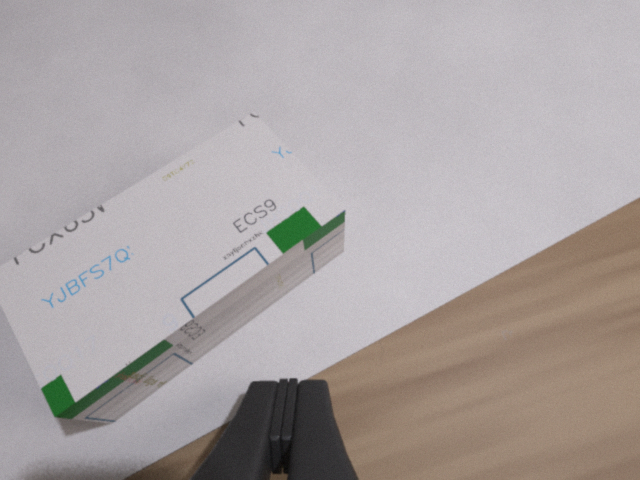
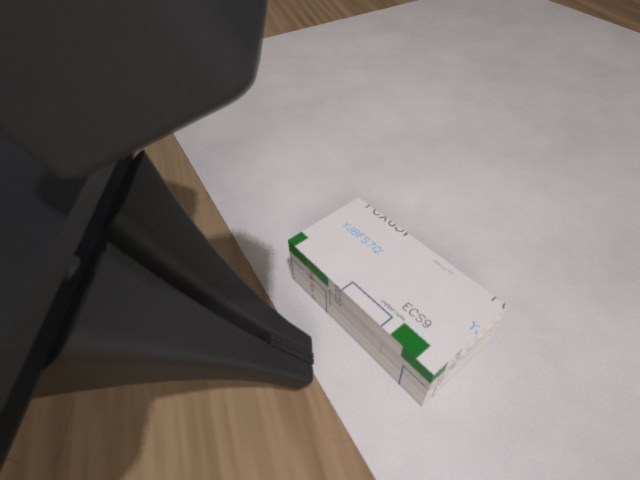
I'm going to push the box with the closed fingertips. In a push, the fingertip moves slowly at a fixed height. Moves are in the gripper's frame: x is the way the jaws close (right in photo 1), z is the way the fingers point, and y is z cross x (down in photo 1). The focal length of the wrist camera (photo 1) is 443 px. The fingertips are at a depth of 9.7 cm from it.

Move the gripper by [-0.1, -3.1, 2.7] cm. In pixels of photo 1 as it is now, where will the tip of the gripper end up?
[288, 227]

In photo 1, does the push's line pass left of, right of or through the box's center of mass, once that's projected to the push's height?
Right of it

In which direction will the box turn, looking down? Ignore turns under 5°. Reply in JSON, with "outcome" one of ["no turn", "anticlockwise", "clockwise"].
{"outcome": "anticlockwise"}
